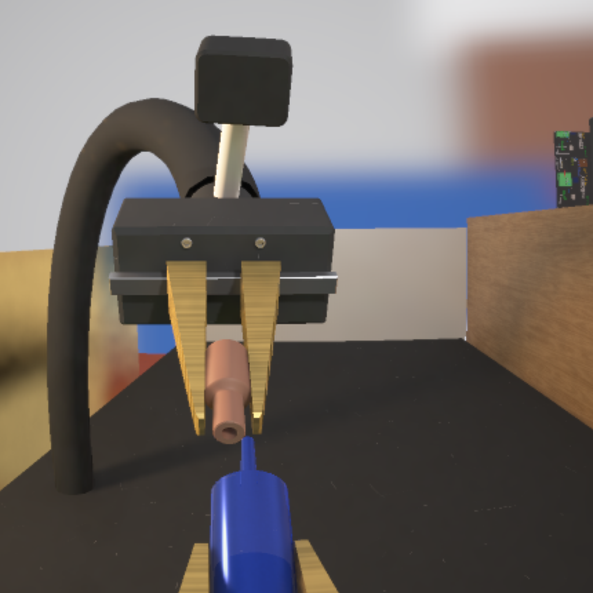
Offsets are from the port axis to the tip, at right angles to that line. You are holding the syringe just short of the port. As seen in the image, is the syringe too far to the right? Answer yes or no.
Yes
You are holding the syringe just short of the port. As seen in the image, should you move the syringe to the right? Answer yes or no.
No
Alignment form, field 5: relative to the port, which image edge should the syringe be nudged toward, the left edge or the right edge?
Left edge
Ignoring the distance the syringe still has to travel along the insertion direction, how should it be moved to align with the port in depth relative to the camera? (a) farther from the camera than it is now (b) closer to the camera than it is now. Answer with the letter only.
a
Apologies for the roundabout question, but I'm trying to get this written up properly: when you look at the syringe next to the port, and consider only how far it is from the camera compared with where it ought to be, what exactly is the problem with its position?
It's too close to the camera
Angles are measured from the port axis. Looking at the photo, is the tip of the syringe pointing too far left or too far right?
It's pointing too far right.
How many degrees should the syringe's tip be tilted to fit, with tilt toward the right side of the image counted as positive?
-1.8°
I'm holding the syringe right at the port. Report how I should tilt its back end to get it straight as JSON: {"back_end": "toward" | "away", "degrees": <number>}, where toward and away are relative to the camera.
{"back_end": "toward", "degrees": 2.6}
